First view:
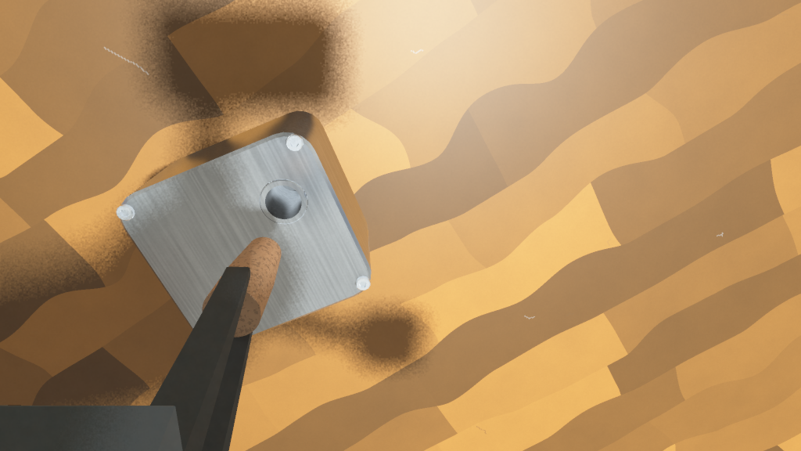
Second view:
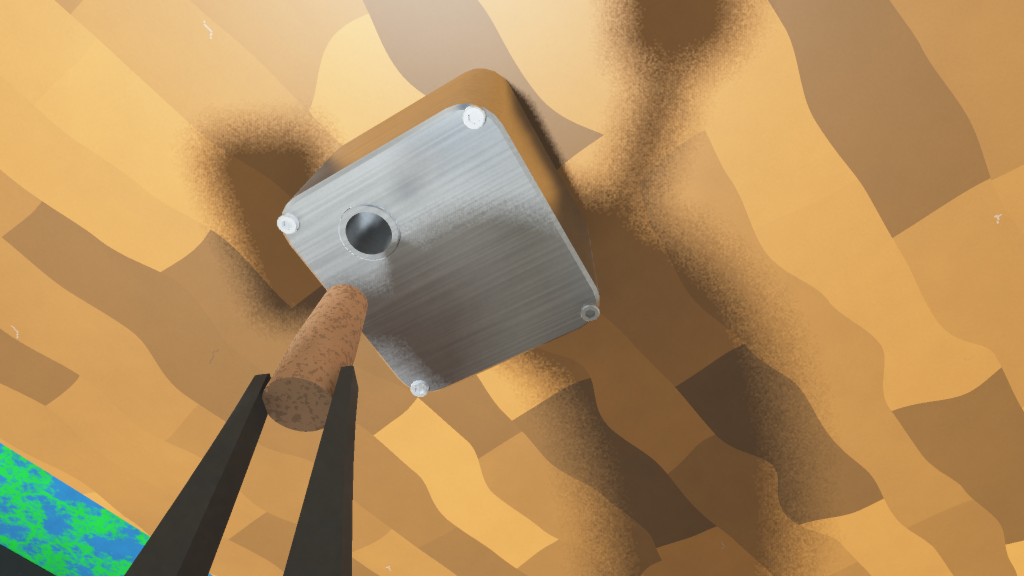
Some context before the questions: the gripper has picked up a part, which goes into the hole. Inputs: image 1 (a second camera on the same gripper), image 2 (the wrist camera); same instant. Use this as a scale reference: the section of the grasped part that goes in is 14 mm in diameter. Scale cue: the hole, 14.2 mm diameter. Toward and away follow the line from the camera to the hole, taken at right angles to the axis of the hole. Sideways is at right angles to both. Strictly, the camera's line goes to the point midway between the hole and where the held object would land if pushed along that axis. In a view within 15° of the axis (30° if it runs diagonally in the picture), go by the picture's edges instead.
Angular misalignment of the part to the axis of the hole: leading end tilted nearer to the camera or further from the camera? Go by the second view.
nearer
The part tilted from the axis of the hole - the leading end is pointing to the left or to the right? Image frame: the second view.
left
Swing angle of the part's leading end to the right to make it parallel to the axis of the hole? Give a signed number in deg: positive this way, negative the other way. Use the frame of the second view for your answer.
2
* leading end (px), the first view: (264, 252)
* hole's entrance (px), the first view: (283, 202)
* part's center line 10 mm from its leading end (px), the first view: (257, 266)
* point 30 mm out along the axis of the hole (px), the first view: (271, 231)
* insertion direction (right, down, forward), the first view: [-0.09, -0.37, 0.92]
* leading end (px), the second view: (346, 302)
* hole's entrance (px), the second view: (368, 233)
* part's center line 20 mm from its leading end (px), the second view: (323, 352)
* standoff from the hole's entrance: 39.5 mm
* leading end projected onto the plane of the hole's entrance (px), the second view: (380, 236)
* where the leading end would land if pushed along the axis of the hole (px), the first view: (281, 210)
